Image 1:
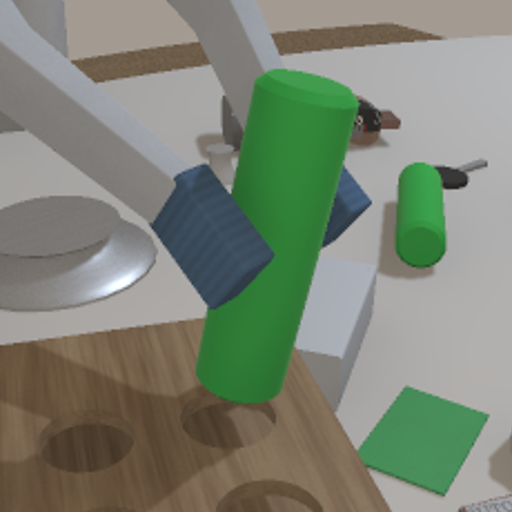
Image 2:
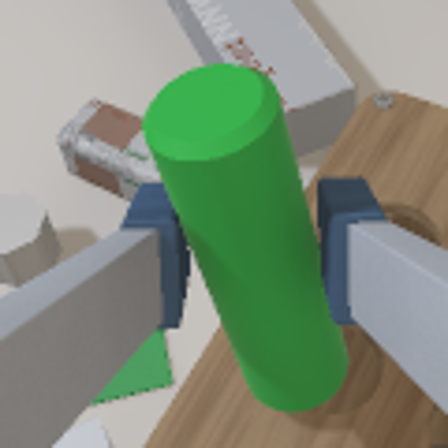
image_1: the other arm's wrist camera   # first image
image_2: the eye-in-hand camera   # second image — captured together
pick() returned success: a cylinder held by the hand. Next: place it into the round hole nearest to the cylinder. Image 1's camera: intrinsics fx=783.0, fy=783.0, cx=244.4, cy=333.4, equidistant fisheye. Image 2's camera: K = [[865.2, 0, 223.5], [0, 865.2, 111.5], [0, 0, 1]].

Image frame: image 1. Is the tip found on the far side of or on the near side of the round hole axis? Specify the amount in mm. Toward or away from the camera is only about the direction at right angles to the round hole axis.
far side, 7 mm
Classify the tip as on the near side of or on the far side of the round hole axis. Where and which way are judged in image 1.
far side
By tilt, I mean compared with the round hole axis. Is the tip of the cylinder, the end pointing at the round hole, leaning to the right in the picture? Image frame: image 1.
No
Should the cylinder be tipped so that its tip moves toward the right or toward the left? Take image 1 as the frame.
Its tip should move toward the right.
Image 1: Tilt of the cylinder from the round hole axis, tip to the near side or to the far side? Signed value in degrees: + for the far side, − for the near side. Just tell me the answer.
-1
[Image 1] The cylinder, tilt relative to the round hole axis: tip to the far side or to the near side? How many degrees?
near side, 1°
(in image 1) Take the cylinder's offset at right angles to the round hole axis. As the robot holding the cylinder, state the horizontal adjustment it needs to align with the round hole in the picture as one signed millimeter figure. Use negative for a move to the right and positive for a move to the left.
+2 mm
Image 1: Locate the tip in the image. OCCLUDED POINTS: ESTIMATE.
(237, 382)
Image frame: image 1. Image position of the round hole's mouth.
(228, 417)
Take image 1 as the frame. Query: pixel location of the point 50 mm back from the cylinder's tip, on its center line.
(283, 189)
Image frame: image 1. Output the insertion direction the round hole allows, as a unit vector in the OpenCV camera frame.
[-0.01, 0.84, 0.54]
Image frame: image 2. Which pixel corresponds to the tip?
(297, 368)
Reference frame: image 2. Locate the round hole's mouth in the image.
(329, 362)
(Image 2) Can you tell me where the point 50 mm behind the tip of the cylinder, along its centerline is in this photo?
(242, 206)
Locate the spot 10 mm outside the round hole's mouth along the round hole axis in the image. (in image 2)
(328, 340)
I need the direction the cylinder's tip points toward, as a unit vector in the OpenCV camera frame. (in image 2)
[0.24, 0.73, 0.64]
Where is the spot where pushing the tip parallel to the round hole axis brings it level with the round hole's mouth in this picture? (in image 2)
(298, 379)
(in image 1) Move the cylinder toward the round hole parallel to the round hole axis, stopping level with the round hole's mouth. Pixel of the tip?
(237, 398)
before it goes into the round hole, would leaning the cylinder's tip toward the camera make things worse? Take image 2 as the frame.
yes
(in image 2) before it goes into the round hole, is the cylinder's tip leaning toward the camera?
yes
